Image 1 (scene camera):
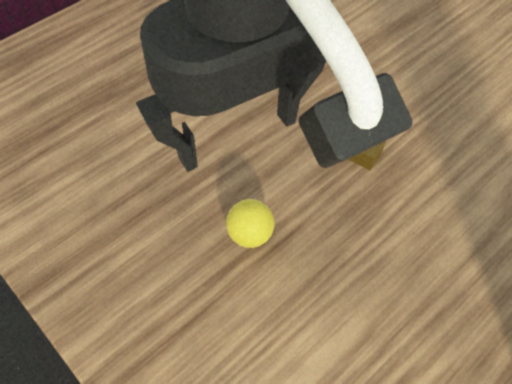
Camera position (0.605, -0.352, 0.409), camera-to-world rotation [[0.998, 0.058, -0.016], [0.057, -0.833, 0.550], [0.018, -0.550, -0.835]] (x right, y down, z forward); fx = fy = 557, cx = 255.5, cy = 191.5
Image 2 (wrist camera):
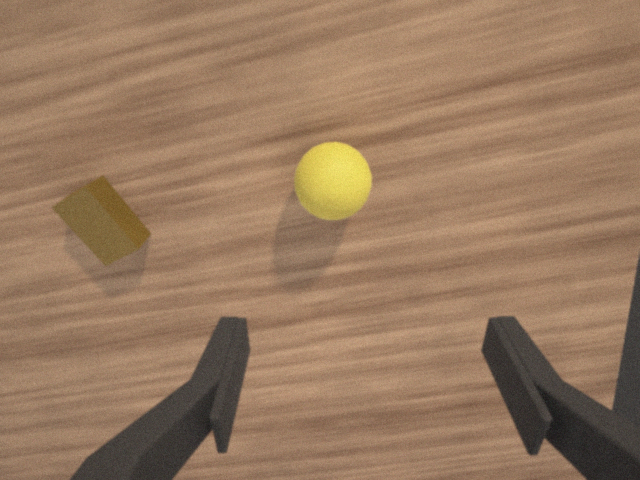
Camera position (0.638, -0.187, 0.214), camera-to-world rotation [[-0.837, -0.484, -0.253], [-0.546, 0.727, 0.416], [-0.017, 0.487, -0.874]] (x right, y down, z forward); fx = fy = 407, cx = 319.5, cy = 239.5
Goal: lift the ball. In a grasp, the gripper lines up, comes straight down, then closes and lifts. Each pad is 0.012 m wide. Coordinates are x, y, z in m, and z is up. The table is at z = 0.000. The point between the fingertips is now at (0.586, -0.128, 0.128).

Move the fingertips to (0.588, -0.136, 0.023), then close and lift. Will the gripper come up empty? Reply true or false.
false

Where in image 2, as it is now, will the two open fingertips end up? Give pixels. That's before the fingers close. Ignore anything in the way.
(289, 175) and (421, 174)

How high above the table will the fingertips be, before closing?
0.023 m
